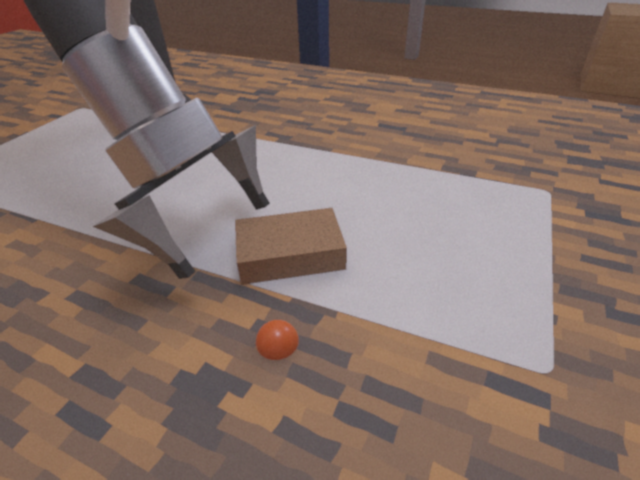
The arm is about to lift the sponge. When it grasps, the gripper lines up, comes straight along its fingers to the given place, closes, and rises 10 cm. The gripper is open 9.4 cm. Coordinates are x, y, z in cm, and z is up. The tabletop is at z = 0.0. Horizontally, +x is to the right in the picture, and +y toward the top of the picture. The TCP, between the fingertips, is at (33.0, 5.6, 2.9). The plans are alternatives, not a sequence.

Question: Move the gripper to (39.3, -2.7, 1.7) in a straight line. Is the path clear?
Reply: No

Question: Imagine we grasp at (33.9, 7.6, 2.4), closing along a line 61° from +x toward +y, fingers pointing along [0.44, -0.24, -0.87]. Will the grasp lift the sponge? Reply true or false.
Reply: false

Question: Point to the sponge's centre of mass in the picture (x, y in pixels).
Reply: (289, 244)

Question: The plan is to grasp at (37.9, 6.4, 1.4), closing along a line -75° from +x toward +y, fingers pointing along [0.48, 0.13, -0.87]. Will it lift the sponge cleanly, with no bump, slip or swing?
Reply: Yes.

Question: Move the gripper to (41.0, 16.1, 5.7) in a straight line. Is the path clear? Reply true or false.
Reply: true

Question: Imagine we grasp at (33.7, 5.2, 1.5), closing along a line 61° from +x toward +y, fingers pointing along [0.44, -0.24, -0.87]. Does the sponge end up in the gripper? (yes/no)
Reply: no

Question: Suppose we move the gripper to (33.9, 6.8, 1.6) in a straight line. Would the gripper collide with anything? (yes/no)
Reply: no

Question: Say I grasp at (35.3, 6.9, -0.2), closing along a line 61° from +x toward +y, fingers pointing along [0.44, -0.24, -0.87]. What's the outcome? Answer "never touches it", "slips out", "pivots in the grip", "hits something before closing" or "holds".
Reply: hits something before closing

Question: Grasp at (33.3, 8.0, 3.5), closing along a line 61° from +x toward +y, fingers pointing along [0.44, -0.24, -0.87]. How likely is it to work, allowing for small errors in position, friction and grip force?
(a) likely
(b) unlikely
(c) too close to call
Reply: b

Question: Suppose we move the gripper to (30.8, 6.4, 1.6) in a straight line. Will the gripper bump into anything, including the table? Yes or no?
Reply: No

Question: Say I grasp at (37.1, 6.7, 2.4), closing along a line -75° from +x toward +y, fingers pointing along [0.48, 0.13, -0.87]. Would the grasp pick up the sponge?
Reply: Yes.

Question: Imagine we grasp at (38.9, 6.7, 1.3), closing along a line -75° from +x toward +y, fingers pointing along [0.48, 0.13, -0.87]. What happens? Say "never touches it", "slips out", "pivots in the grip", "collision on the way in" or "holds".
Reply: holds
